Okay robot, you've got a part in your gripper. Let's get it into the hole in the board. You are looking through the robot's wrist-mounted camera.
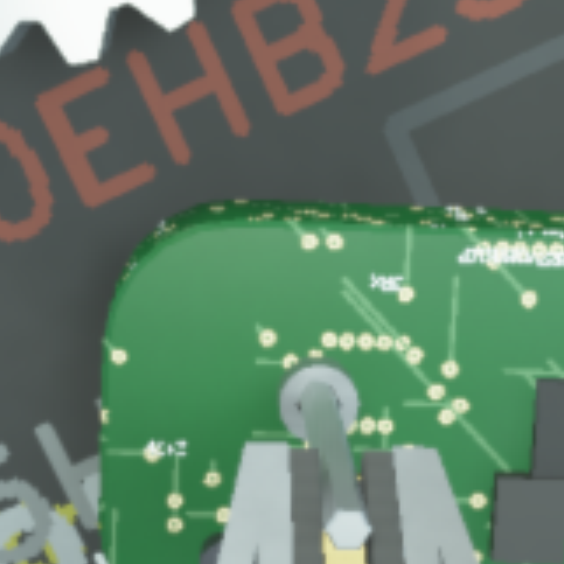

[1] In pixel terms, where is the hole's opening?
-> [319, 404]

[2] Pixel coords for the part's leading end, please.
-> [317, 395]

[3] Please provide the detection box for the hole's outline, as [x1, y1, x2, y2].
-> [297, 384, 340, 424]

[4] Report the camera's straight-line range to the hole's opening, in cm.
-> 18.2 cm

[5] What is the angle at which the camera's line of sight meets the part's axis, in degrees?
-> 13

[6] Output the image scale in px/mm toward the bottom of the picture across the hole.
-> 10.7

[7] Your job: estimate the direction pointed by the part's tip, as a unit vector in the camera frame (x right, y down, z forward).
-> [-0.01, -0.22, 0.98]

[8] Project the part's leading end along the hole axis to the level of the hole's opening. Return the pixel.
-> [317, 395]

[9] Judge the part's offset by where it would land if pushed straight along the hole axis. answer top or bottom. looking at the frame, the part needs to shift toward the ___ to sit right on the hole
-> bottom
